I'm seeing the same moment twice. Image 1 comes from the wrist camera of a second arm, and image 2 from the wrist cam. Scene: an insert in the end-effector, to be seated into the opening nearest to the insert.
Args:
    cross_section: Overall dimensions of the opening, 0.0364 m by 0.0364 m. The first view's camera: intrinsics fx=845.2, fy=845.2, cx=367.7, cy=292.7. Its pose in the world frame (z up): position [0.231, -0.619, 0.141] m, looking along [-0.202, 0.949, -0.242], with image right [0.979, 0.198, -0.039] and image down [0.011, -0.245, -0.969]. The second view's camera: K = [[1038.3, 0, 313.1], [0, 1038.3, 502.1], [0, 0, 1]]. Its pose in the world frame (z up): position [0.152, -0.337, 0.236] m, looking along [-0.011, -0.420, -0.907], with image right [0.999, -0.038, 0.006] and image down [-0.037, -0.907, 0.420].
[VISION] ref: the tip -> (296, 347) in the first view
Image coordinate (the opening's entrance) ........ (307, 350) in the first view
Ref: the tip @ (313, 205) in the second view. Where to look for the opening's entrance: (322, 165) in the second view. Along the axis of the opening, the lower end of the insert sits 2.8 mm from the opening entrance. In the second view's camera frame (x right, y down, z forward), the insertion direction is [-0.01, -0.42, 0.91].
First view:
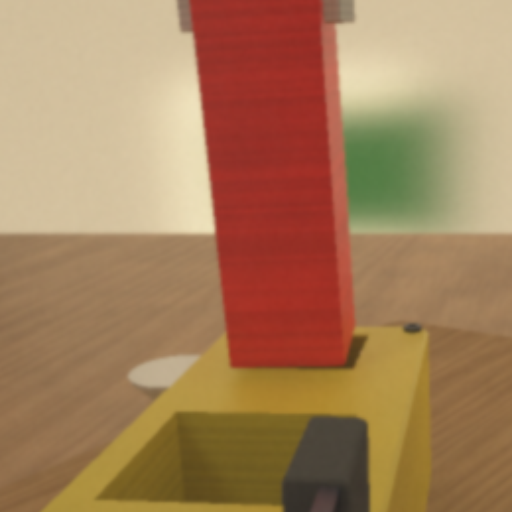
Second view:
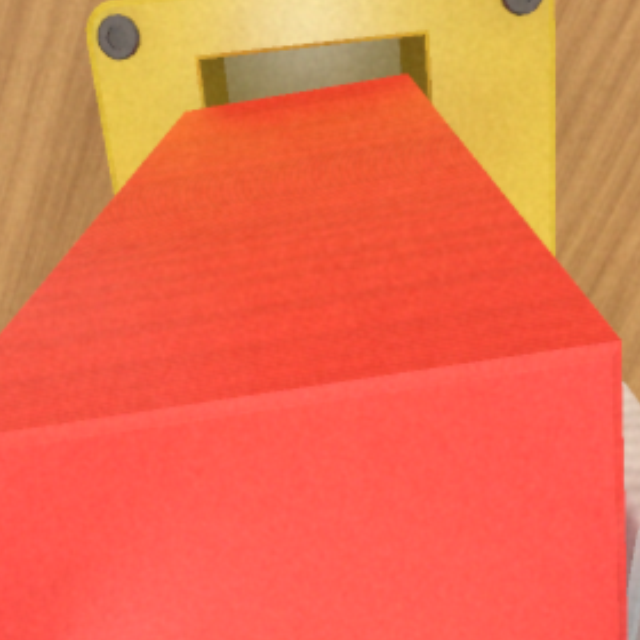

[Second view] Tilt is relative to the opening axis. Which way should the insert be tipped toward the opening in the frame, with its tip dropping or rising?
dropping

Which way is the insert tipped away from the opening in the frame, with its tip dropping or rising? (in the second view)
rising

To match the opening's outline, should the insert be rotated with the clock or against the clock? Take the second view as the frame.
with

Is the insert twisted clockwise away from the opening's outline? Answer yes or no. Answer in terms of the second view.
No

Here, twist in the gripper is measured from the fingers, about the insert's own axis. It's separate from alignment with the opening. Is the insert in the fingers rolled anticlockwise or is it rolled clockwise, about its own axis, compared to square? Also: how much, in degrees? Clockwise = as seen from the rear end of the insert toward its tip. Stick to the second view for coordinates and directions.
Anticlockwise, 9°

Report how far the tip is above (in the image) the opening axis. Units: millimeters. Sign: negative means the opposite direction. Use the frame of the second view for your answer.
-6.0

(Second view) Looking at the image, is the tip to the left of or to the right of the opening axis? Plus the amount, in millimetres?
Left, 1.6 mm

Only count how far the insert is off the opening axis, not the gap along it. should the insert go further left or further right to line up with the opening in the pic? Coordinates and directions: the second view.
further right
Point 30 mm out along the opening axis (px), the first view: (301, 262)
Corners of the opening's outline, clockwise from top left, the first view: (267, 334), (368, 334), (352, 368), (239, 367)
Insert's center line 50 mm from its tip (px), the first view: (283, 196)
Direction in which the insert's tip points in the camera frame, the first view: [0.06, 0.96, 0.29]
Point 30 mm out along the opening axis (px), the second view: (325, 192)
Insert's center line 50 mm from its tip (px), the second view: (312, 290)
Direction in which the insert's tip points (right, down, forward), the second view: [0.00, -0.47, 0.89]
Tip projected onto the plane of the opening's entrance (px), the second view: (312, 202)
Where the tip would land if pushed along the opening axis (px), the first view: (296, 355)
